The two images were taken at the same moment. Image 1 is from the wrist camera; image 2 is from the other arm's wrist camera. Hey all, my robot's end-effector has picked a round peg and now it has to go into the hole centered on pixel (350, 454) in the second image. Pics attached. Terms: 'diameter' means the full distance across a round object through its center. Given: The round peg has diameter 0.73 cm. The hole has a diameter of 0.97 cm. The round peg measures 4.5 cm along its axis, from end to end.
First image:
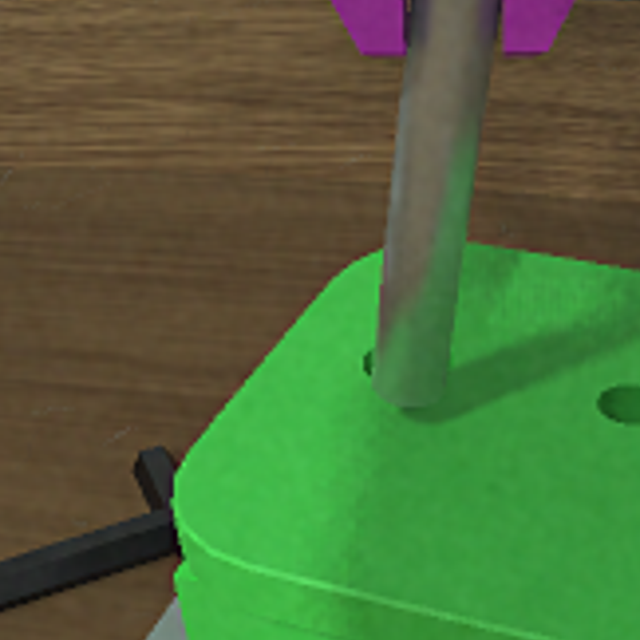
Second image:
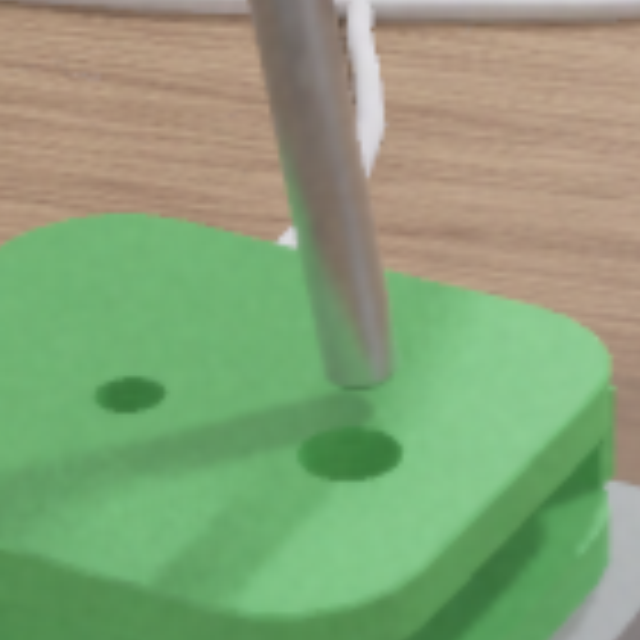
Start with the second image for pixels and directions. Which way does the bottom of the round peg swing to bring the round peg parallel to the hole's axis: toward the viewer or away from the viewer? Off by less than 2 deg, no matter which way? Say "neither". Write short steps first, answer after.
If it were straight, the round peg would be seen about 61° from end-on
It's seen about 66° from end-on
Its top leans 66 - 61 = 5° away from the viewer, so its bottom points toward the viewer
So: Away
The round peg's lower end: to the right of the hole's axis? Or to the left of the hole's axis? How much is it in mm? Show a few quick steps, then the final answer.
Bottom at (364,378), hole at (350,454)
Gap along the axis ≈ 2.6 mm
Pushed straight in, it lands at (365,403)
Its miss has a component of 18.7 px to the right
Scale that way ≈ 10.83 px/mm
Offset = 18.7 / 10.83 = 1.7 mm
So: 1.7 mm right
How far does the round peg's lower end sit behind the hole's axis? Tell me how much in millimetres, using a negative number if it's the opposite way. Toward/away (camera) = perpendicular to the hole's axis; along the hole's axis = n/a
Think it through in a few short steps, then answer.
The second image: bottom at (364,378), hole at (350,454)
The first image: bottom at (407,392), hole at (408,361)
Let g be the gap along the axis, d the offset away from the second image's camera, and s the offset to the right in the second image
s ≈ 1.7 mm
In the second image it looks 7.0 mm out along the axis: 0.86 g + 0.51 d = 7.0
In the first image it looks -3.0 mm out along the axis: 0.83 g - 0.55 d - 0.09 s = -3.0
Solving: g = 2.7 mm, d = 9.2 mm
So: 9.2
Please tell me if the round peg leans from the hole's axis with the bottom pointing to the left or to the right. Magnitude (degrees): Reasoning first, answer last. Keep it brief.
Bottom at (364,378)
30 mm back along its center line: (304,68)
If it were straight, that would be at (345,75)
The difference has a component of 40.4 px to the left
At about 11.61 px/mm, that's 40.4 / 11.61 = 3.5 mm
Its top leans asin(3.5 / 30) = 7° that way, so its bottom points to the right
So: 7 deg right
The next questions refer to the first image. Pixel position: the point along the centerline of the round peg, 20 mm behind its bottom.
(428,217)
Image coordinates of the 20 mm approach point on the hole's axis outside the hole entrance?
(401,190)
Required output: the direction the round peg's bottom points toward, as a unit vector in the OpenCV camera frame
[-0.15, 0.72, 0.68]
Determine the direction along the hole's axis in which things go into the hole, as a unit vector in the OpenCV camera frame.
[-0.02, 0.76, 0.65]
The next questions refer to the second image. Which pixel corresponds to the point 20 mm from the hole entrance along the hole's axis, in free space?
(336,256)
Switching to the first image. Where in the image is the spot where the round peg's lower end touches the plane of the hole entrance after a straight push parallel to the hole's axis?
(408,413)
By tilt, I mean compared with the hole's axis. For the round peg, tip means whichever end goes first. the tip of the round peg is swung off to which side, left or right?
left
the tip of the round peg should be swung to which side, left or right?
right
